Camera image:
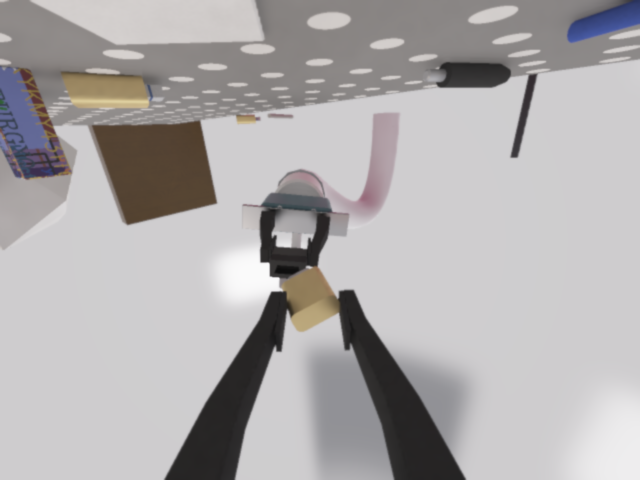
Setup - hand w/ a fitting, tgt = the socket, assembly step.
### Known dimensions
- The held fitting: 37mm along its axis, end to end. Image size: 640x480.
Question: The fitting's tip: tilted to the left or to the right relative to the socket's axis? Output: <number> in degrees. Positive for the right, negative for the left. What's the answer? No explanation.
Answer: -15

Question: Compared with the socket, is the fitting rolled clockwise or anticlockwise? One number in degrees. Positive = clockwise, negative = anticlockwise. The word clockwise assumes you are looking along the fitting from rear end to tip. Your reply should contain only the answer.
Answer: -28

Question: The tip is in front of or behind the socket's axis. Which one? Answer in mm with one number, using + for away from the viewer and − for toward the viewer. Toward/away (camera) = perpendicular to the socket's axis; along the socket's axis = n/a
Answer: -4.3

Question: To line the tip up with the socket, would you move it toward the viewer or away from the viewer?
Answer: Away

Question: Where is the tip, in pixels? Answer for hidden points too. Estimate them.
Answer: (300, 275)

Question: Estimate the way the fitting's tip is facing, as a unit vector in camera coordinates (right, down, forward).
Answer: [-0.28, -0.38, 0.88]

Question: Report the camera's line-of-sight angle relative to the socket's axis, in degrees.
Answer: 28

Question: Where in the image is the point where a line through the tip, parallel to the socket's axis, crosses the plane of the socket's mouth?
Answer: (300, 265)
